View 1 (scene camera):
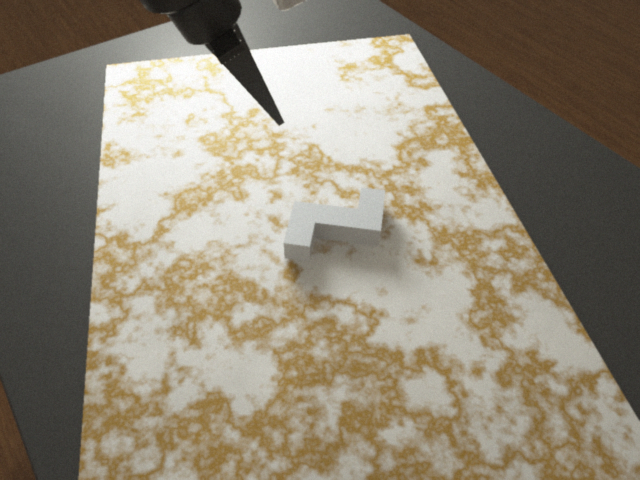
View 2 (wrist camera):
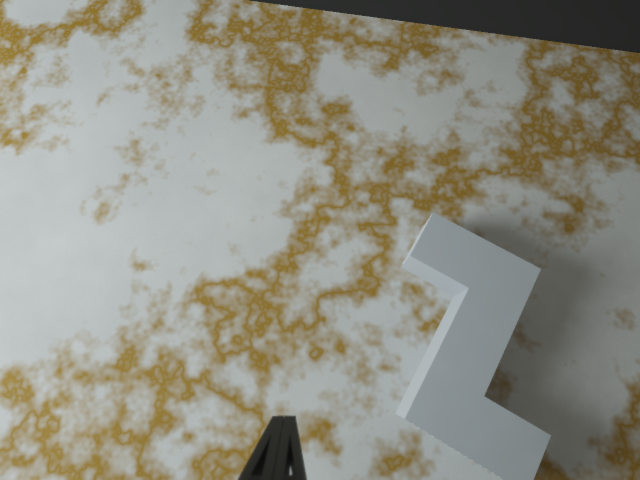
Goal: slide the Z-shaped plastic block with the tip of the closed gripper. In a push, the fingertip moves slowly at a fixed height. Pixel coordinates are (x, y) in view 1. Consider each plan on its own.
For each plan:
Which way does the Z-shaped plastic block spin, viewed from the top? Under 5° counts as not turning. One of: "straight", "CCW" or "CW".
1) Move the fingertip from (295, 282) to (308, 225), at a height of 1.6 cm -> CW
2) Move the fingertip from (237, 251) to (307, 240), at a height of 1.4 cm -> CCW
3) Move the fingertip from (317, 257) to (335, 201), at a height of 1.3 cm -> CW
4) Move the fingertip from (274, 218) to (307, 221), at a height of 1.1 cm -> straight
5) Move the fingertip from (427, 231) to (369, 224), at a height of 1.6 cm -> straight
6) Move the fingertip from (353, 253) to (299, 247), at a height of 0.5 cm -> CW
